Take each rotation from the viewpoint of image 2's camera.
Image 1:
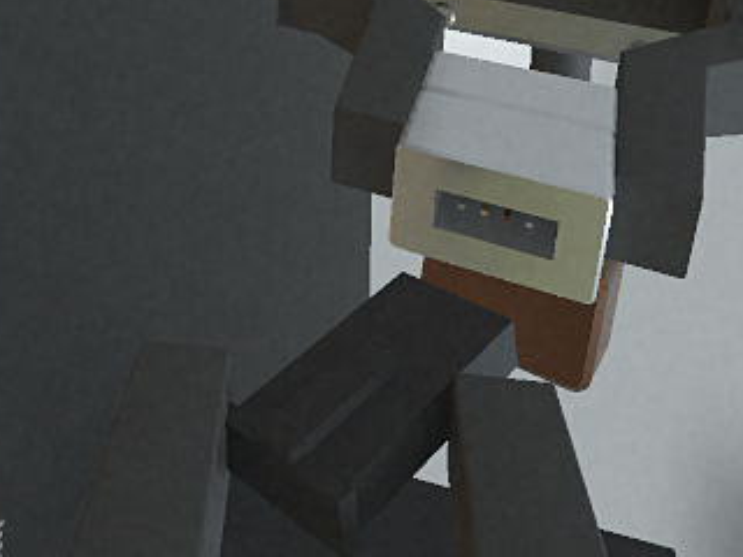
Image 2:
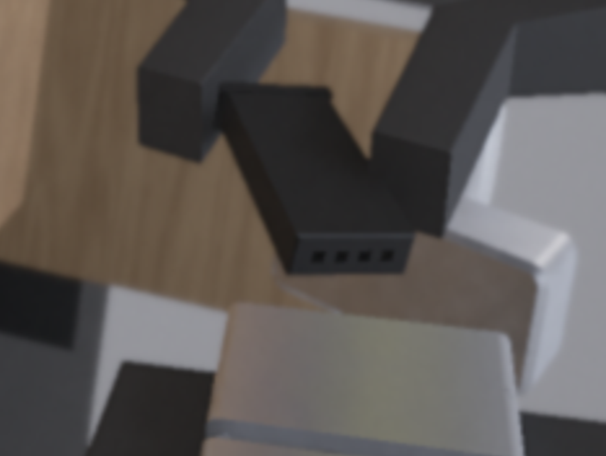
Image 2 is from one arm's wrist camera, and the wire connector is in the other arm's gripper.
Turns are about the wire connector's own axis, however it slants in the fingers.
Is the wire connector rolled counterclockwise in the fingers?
no
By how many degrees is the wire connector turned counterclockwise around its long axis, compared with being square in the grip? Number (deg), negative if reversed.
-10
